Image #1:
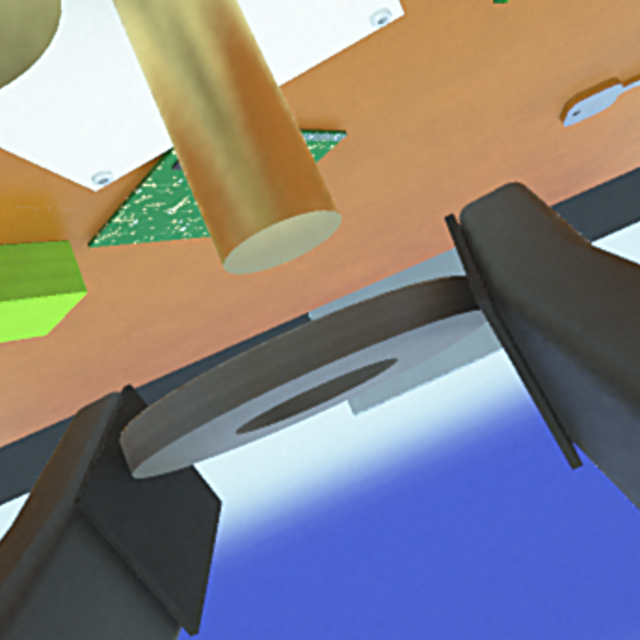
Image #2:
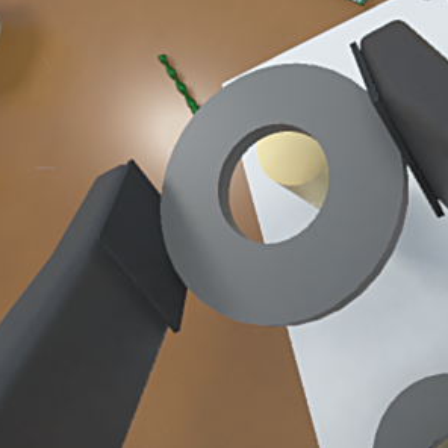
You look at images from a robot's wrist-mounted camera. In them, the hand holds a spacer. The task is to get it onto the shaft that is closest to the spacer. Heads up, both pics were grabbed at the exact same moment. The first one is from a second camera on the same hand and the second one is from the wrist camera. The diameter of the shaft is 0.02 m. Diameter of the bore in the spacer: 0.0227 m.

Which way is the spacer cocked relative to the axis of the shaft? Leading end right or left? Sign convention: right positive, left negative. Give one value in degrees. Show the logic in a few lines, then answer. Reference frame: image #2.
Leading end at x=280, y=187
10 mm back along its center line: x=258, y=172
If it were straight, that would be at x=258, y=173
The difference has a component of 0.3 px left
At about 5.13 px/mm, that's 0.3 / 5.13 = 0.1 mm
Its rear end leans asin(0.1 / 10) = 1° that way, so its leading end points right
Answer: 1
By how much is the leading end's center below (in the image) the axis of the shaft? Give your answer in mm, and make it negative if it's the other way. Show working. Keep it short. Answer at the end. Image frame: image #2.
Leading end at x=280, y=187, shaft at x=294, y=144
Gap along the axis ≈ 21.2 mm
Pushed straight on, it lands at x=317, y=210
Its miss has a component of 68.7 px toward the bottom of the picture
Scale that way ≈ 4.21 px/mm
Offset = 68.7 / 4.21 = 16.3 mm
Answer: 16.3
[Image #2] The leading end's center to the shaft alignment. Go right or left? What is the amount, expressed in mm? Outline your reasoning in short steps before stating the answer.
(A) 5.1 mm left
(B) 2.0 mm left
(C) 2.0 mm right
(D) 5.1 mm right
Leading end at x=280, y=187, shaft at x=294, y=144
Gap along the axis ≈ 21.2 mm
Pushed straight on, it lands at x=317, y=210
Its miss has a component of 20.7 px right
Scale that way ≈ 4.07 px/mm
Offset = 20.7 / 4.07 = 5.1 mm
Answer: A
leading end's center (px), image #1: x=302, y=363
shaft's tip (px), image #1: x=283, y=243
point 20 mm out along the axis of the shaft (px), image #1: x=335, y=360
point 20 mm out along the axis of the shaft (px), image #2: x=259, y=115
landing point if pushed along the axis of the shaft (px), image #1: x=241, y=221
